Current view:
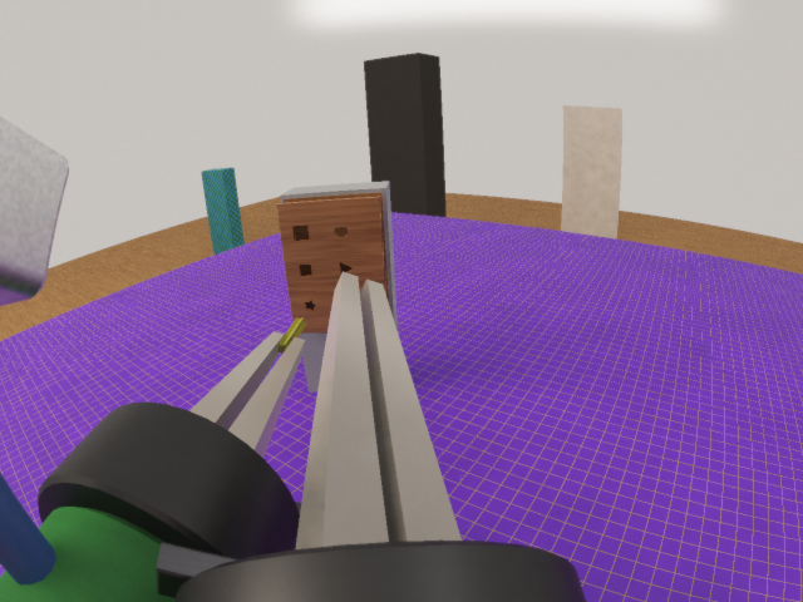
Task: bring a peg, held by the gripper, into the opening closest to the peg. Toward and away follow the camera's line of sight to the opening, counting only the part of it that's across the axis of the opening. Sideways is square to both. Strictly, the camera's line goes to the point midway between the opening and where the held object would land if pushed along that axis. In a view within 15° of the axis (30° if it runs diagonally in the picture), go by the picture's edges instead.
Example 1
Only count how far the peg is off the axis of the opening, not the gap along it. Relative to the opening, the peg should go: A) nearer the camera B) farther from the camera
A

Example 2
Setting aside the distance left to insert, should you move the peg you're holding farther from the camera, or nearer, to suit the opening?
Nearer

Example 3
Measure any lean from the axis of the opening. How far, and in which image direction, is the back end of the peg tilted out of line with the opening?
2° to the left
